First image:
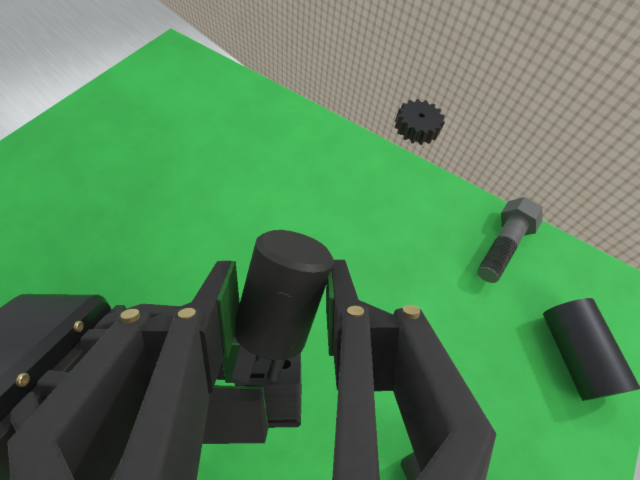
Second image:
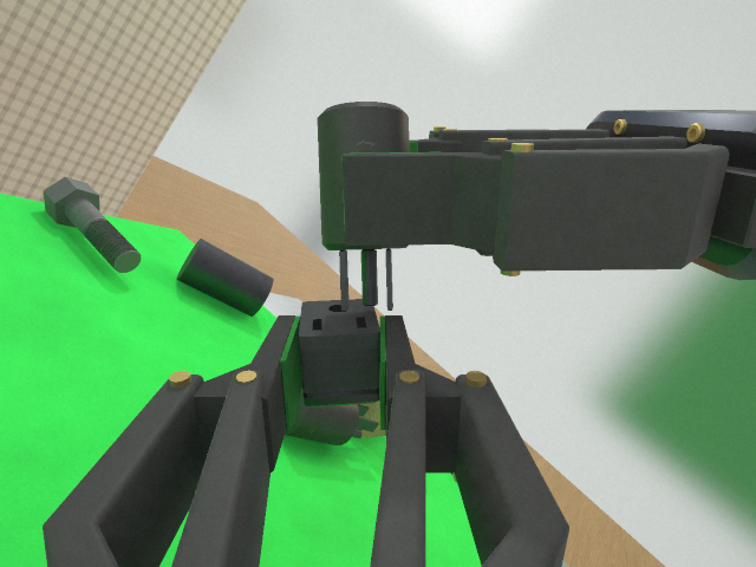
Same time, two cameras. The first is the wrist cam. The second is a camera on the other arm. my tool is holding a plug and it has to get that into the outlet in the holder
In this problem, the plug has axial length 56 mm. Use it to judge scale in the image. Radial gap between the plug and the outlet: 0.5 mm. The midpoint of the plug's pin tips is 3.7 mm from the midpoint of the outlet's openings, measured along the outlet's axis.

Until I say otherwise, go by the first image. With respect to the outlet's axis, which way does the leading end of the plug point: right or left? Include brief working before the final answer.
Leading end at (258, 372)
50 mm back along its center line: (292, 260)
If it were straight, that would be at (248, 255)
The difference has a component of 42.8 px right
At about 3.01 px/mm, that's 42.8 / 3.01 = 14.2 mm
Its back end leans asin(14.2 / 50) = 16° that way, so its leading end points left
So: left
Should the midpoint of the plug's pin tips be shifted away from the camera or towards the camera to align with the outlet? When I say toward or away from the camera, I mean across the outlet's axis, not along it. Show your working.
The first image: leading end at (258, 372), outlet at (269, 364)
The second image: leading end at (369, 307), outlet at (338, 316)
Let g be the gap along the axis, d the offset away from the first image's camera, and s the offset to the right in the first image
s ≈ -4.6 mm
In the first image it looks -2.7 mm out along the axis: 0.76 g + 0.65 d + 0.01 s = -2.7
In the second image it looks 9.0 mm across the axis (right is positive): -0.98 d - 0.17 s = 9.0
Solving: g = 3.7 mm, d = -8.4 mm
So: away
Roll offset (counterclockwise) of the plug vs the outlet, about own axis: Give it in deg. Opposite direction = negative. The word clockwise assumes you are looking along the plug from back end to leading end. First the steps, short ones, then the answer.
Across its leading end, its midline runs from (237, 366) to (278, 379)
Matched to the outlet, that would run from (237, 368) to (278, 377)
So it's rolled about 9° clockwise
So: -9
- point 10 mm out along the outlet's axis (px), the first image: (268, 344)
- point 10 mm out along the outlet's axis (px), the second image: (337, 284)
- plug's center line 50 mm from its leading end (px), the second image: (363, 134)
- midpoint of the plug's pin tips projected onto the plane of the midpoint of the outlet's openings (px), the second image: (369, 319)
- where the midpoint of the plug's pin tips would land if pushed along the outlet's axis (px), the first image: (258, 380)
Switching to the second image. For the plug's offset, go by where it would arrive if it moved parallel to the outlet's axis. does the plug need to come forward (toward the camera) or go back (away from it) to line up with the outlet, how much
back, 2.8 mm
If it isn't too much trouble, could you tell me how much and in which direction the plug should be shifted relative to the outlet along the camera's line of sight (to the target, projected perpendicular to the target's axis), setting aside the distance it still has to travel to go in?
2.8 mm away from the camera
